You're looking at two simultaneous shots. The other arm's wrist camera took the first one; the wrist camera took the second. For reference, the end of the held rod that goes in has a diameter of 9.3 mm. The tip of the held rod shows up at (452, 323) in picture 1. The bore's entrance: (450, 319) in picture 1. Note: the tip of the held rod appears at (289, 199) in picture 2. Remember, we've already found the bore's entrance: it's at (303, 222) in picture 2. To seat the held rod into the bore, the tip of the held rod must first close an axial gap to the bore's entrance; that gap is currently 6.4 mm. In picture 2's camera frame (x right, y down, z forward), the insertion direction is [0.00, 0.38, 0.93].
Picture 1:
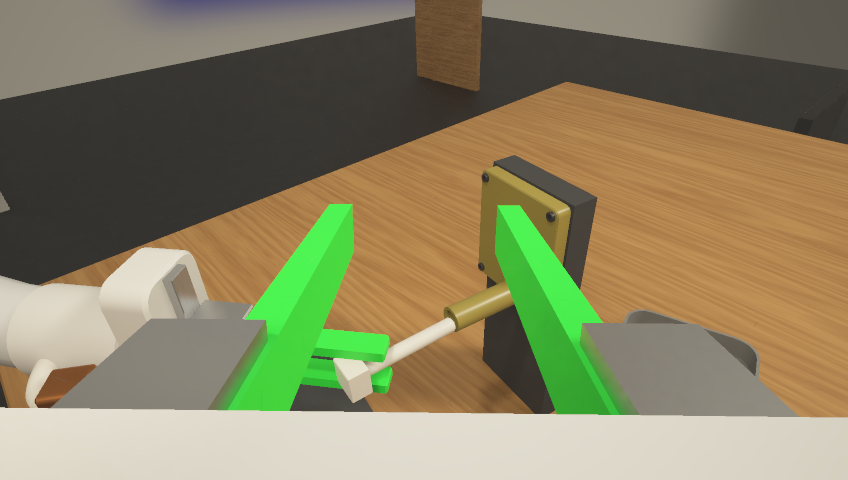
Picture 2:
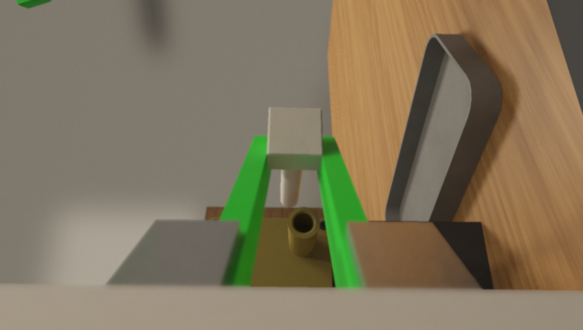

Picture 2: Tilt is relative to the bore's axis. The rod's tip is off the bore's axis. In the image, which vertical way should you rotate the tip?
Up
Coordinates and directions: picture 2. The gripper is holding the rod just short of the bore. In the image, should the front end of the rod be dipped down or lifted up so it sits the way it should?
up
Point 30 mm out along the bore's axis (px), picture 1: (411, 337)
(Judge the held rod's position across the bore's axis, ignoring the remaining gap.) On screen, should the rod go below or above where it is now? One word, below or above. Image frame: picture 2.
below
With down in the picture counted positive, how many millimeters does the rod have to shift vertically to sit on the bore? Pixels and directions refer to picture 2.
10.7 mm
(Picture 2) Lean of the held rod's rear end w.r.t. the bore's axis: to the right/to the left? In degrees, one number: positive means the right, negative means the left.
2.0
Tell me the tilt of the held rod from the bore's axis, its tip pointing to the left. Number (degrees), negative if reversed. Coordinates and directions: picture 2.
2.0
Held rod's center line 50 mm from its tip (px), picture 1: (382, 360)
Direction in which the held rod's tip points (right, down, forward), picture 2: [-0.03, 0.41, 0.91]
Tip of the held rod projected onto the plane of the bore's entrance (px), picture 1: (460, 319)
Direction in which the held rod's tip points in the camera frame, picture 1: [0.83, -0.36, 0.42]
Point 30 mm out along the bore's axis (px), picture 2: (305, 207)
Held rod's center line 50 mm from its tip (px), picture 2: (292, 161)
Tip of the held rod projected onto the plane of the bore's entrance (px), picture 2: (289, 203)
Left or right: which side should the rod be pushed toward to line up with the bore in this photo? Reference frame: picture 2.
right
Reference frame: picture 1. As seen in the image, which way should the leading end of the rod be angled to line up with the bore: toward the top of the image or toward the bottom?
bottom
